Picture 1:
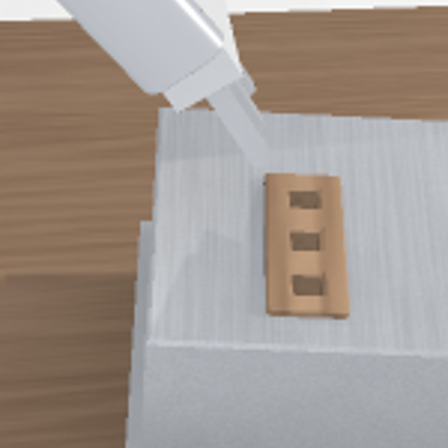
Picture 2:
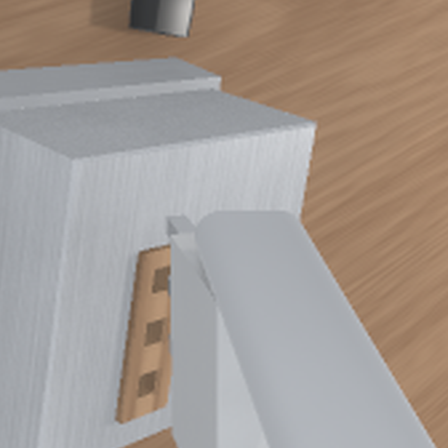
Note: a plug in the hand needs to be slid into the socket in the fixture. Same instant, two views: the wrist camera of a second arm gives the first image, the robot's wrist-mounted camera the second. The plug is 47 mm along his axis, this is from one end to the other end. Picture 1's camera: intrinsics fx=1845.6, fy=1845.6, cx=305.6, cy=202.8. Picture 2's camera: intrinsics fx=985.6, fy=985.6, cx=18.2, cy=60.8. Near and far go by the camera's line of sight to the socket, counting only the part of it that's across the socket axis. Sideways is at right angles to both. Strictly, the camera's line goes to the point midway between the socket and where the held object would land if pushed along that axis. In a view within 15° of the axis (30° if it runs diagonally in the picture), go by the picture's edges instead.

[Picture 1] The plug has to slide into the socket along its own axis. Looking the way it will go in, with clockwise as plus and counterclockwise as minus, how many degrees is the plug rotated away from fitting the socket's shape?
-7.9°

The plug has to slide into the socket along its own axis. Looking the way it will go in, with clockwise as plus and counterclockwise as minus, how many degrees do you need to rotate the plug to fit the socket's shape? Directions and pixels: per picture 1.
+7.9°

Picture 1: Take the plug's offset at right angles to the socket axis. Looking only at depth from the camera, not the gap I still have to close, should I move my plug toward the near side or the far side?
Toward the near side.

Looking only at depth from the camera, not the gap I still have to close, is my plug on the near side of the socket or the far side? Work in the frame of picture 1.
It's on the far side.

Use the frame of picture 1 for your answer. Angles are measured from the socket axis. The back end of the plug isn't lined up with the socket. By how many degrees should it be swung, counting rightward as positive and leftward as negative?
+32.5°

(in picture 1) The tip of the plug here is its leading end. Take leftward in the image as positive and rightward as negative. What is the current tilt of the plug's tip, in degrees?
-32.5°
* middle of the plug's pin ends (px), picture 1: [254, 124]
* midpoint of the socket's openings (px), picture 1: [305, 238]
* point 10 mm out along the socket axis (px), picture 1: [310, 195]
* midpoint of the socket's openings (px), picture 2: [156, 334]
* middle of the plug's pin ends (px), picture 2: [177, 284]
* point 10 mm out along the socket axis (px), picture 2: [192, 355]
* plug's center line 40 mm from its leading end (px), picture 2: [247, 394]
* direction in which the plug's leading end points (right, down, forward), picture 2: [-0.11, -0.20, 0.97]
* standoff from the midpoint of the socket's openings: 11.5 mm
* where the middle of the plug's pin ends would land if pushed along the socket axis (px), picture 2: [134, 261]
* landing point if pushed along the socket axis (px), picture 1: [250, 173]

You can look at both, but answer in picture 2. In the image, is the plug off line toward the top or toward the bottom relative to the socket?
Toward the top
